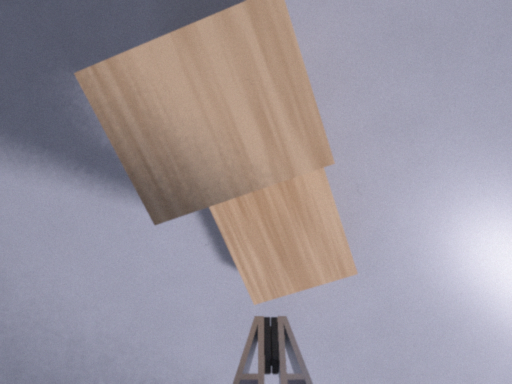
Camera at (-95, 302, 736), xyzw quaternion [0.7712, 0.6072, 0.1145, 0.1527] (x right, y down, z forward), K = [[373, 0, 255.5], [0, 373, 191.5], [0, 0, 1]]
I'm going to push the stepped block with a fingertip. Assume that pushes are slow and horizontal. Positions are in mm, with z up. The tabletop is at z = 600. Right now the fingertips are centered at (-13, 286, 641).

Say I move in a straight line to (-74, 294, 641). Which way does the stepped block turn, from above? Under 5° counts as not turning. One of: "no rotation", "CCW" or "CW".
no rotation

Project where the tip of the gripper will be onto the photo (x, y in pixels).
(246, 134)
